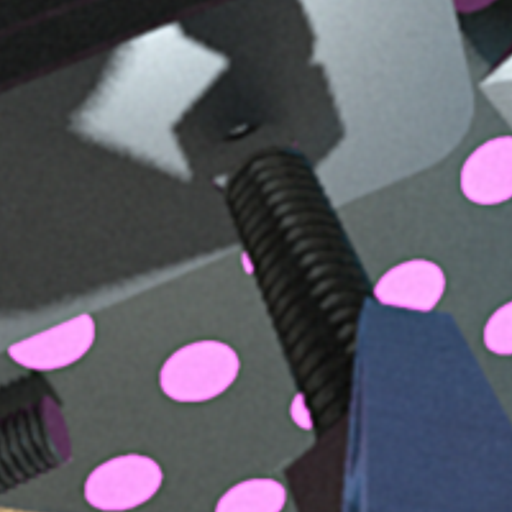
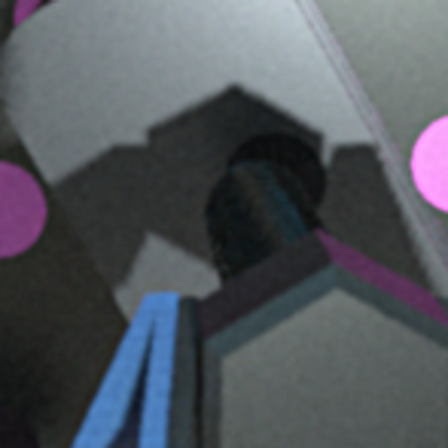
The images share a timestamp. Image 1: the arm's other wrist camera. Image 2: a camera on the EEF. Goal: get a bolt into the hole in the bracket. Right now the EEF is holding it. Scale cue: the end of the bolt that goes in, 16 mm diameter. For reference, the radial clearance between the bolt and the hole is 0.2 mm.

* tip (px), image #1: (267, 179)
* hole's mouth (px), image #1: (254, 163)
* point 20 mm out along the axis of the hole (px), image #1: (285, 235)
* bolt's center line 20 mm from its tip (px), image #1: (307, 271)
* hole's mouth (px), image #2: (275, 182)
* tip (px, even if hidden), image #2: (255, 211)
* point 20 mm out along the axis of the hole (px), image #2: (277, 237)
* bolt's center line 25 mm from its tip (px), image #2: (280, 275)
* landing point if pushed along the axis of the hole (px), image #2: (255, 186)
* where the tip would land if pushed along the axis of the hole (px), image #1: (253, 148)
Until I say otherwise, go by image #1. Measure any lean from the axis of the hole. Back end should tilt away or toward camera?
toward
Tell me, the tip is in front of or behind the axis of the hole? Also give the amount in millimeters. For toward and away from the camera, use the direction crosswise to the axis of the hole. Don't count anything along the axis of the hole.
3.1 mm in front
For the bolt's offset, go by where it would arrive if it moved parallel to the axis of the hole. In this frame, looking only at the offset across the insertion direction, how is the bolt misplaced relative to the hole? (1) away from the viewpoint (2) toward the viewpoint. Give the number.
2
